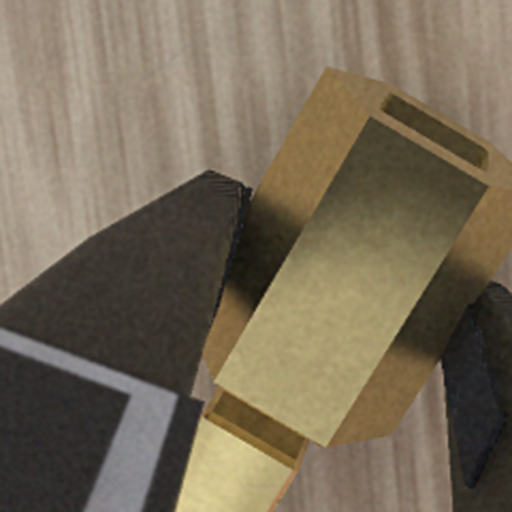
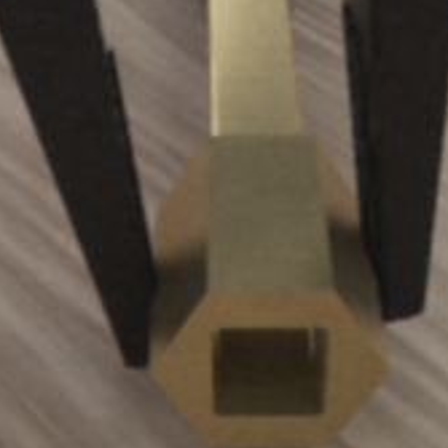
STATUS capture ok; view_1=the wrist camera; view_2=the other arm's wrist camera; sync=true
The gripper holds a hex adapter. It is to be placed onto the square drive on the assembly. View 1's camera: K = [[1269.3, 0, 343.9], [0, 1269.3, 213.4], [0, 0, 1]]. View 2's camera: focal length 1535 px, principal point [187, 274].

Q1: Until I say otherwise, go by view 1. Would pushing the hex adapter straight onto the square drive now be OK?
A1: Yes. It's lined up and straight, so push it straight on.
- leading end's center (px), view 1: [286, 377]
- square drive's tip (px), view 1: [263, 417]
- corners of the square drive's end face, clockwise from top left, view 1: [232, 376], [310, 422], [296, 460], [211, 411]
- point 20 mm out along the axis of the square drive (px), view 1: [376, 228]
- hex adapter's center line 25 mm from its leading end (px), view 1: [434, 134]
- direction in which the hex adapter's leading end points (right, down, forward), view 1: [-0.49, 0.83, 0.26]
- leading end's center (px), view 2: [259, 210]
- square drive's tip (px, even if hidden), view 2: [258, 187]
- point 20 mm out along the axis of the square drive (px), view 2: [266, 305]
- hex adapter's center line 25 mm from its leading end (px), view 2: [269, 370]
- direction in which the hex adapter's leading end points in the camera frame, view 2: [0.01, -0.59, 0.81]
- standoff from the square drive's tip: 4 mm
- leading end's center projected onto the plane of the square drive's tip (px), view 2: [258, 187]
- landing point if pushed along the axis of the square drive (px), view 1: [263, 417]
